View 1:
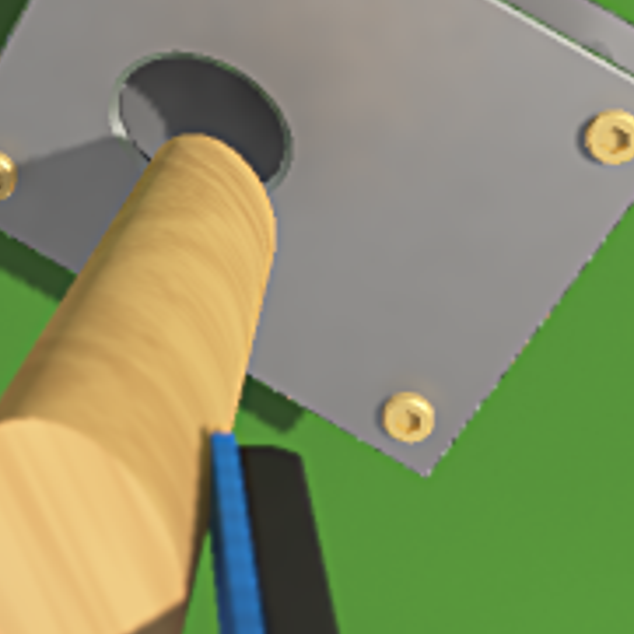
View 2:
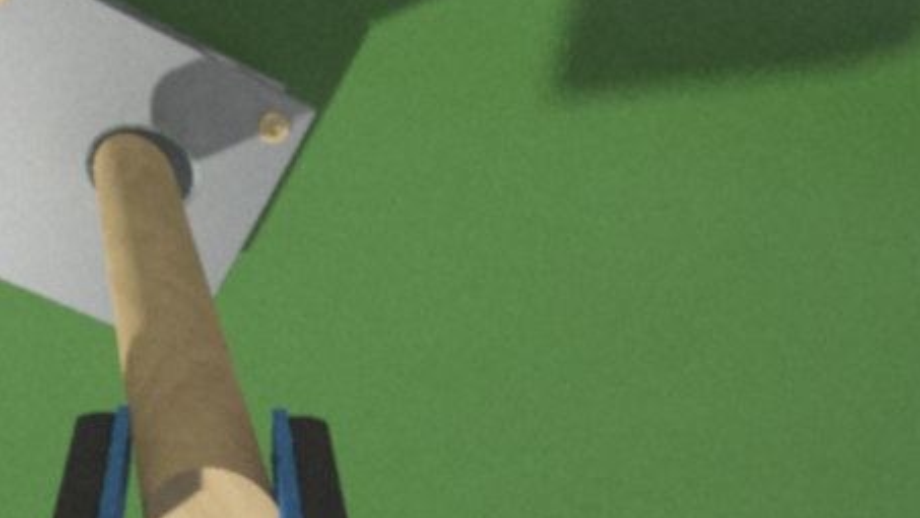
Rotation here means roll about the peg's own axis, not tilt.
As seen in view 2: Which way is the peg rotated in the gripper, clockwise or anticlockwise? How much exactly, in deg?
anticlockwise, 27.4°

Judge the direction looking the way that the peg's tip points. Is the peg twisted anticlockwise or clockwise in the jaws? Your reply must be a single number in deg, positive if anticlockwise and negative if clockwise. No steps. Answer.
27.4

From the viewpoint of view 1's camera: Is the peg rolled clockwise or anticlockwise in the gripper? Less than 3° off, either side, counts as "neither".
anticlockwise
